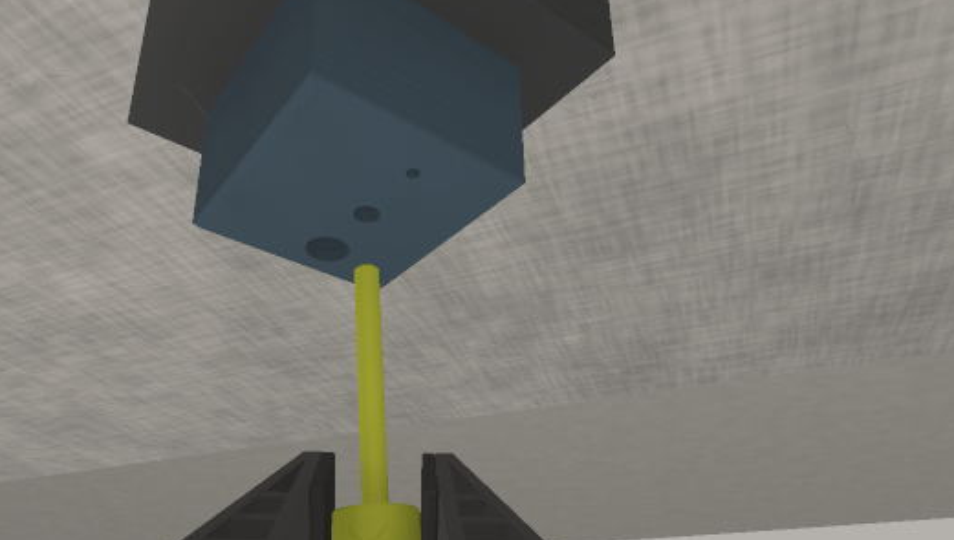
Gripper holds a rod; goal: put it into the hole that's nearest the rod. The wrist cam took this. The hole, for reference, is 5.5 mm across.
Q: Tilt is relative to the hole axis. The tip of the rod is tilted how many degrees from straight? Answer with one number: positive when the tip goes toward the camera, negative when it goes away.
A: +5°
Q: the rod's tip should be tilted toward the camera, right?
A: no
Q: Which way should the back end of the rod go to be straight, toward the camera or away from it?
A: Toward the camera, by 5°.
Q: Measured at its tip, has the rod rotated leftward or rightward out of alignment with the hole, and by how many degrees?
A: Leftward, 4°
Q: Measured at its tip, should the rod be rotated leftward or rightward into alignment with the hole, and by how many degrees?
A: Rightward, 4°
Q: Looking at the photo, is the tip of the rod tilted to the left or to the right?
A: To the left.
